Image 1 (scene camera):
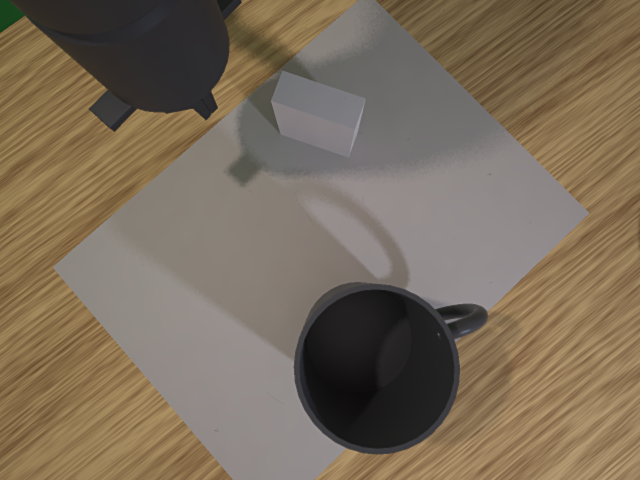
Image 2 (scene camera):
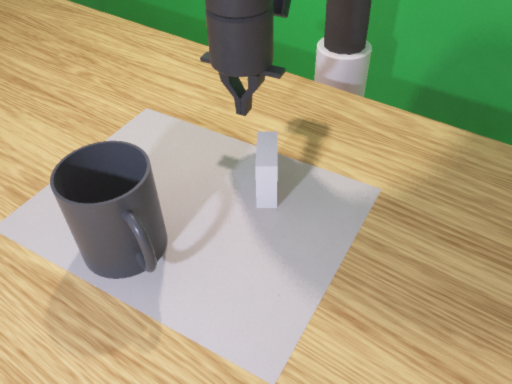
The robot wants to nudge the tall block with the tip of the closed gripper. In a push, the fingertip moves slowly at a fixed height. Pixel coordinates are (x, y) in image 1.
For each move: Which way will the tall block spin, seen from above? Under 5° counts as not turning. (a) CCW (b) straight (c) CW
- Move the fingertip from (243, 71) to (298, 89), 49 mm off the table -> c
